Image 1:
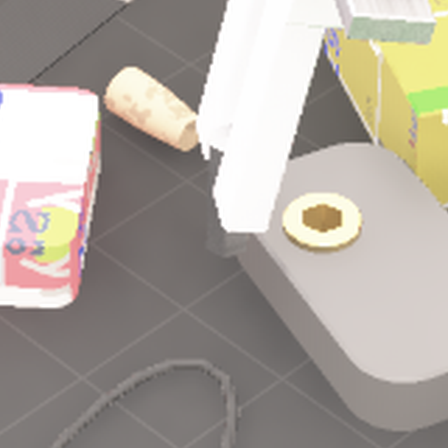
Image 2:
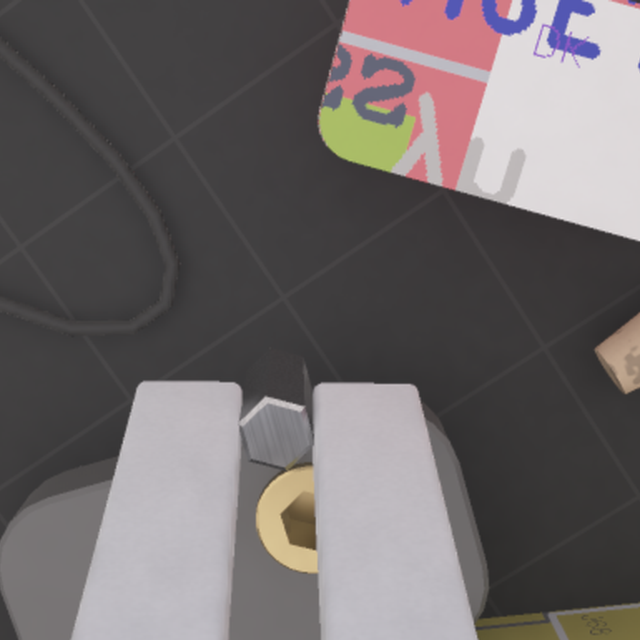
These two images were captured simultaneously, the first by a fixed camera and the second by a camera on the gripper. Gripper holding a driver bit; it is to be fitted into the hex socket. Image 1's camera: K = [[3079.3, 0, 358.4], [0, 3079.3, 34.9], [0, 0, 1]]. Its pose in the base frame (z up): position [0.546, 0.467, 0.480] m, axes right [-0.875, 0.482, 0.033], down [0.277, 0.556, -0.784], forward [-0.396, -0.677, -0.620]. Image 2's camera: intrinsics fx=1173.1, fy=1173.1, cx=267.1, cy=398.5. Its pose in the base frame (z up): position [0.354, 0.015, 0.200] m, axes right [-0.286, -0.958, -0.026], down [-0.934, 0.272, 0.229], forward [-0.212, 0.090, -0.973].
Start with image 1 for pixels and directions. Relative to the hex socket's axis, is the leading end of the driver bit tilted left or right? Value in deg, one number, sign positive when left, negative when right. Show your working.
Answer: Leading end at [226, 244]
10 mm back along its center line: [227, 209]
If it were straight, that would be at [227, 210]
The difference has a component of 0.6 px right
At about 4.67 px/mm, that's 0.6 / 4.67 = 0.1 mm
Its back end leans asin(0.1 / 10) = 1° that way, so its leading end points left
Final answer: +1
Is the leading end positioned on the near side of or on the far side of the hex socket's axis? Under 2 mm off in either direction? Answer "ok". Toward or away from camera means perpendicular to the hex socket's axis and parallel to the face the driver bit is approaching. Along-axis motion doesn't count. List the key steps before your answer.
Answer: Image 1: leading end at [226, 244], hex socket at [322, 218]
Image 2: leading end at [279, 378], hex socket at [312, 521]
Let g be the gap along the axis, d the offset away from image 1's camera, and s the offset to the right in image 1
s ≈ -20.7 mm
In image 1 it looks -6.5 mm out along the axis: 0.75 g + 0.67 d + 0.01 s = -6.5
In image 2 it looks -4.2 mm across the axis (right is positive): 0.97 d - 0.24 s = -4.2
Solving: g = 0.1 mm, d = -9.5 mm
Final answer: Near side
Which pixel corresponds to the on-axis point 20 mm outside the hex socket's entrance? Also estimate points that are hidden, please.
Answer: [325, 148]
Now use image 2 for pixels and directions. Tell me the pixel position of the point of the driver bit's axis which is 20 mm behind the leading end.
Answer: [277, 413]
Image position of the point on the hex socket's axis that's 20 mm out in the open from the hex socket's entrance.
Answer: [314, 570]
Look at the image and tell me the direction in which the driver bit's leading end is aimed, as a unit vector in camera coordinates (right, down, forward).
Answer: [0.02, -0.24, 0.97]
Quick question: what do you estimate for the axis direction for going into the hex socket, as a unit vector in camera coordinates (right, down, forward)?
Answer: [0.03, -0.23, 0.97]
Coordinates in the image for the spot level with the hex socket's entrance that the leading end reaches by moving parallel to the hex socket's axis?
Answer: [279, 378]
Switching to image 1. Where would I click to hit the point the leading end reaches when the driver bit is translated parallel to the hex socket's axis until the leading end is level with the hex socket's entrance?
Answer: [226, 245]
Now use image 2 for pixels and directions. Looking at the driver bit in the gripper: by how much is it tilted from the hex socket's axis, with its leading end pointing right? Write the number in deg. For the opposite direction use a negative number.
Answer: 0
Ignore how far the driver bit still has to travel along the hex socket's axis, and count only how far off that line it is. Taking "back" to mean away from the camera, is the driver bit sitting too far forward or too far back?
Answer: too far forward
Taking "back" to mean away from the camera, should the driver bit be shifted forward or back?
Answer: back
